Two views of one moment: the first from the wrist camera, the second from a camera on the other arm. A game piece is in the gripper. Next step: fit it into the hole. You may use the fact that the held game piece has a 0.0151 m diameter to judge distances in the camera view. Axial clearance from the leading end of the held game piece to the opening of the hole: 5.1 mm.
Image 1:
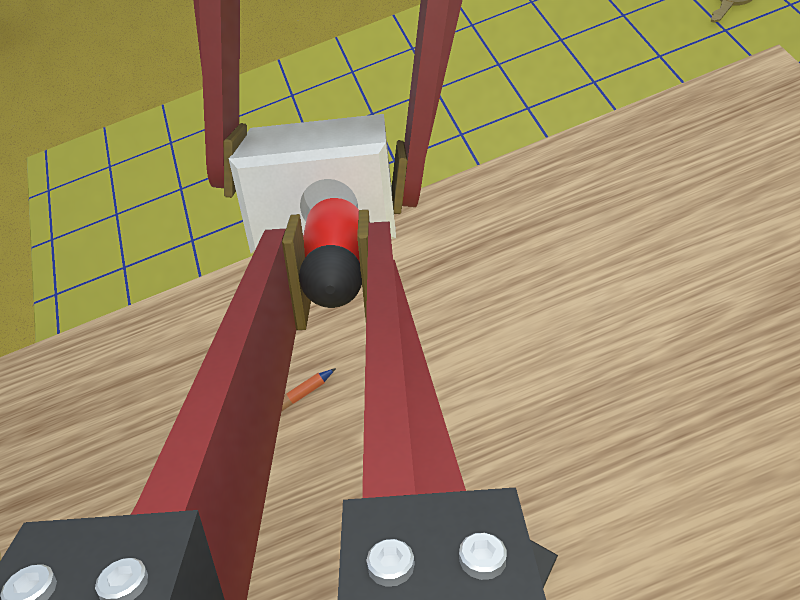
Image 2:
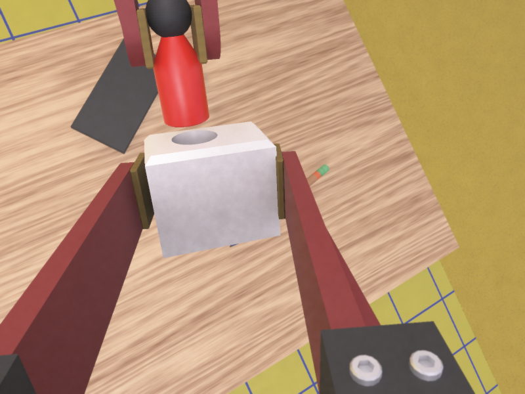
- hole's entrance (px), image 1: (329, 207)
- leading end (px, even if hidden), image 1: (335, 225)
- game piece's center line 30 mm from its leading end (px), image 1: (331, 271)
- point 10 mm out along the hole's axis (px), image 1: (326, 220)
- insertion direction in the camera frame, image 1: [-0.04, -0.48, 0.88]
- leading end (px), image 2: (187, 120)
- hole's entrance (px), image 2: (194, 137)
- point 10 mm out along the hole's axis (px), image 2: (190, 107)
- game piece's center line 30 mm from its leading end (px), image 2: (170, 24)
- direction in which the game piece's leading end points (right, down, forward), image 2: [0.08, 0.87, 0.48]
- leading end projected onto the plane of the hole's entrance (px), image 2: (189, 134)
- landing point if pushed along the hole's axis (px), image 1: (336, 218)
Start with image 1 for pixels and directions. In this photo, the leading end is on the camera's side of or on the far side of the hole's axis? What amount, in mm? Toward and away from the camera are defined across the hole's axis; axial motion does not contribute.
far side, 2.8 mm
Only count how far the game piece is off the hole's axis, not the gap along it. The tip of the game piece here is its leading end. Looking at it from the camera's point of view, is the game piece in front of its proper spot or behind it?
behind
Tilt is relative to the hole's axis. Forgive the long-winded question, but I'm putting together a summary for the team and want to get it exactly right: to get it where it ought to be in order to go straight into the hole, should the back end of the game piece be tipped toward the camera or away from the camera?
Away
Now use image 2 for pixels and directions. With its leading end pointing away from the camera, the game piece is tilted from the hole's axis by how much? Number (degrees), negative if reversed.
2.5
